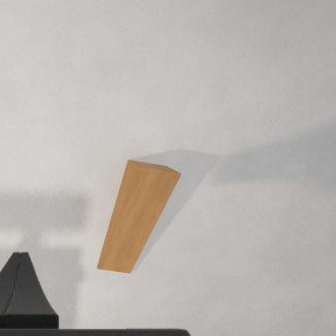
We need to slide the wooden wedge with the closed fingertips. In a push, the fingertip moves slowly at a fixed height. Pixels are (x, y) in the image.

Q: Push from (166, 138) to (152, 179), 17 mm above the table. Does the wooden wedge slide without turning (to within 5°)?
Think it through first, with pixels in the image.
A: In the image, it goes mostly down.
The center of mass is at (136, 210). Projected to the push's height, it's at (140, 215).
The push's line passes through the center of mass.
Pushing down, through the center of mass, slides it with almost no turn.
Answer: Yes.
